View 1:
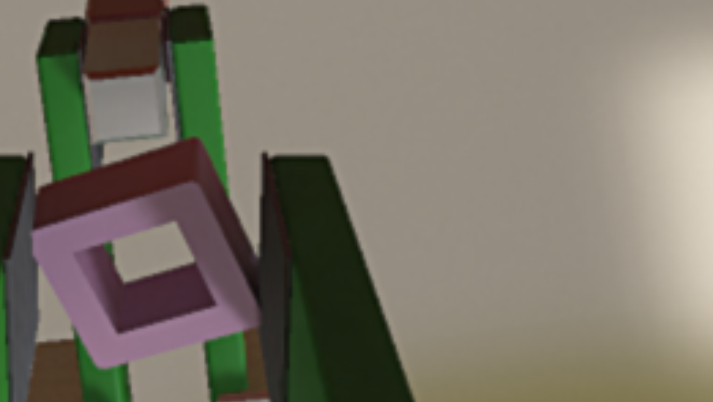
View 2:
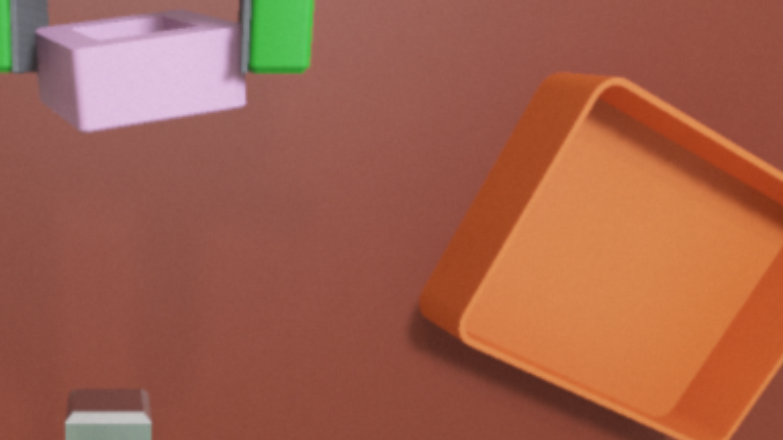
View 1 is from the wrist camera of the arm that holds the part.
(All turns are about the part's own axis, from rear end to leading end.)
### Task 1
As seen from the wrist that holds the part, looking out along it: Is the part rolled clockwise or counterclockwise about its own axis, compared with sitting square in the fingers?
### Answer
Counterclockwise
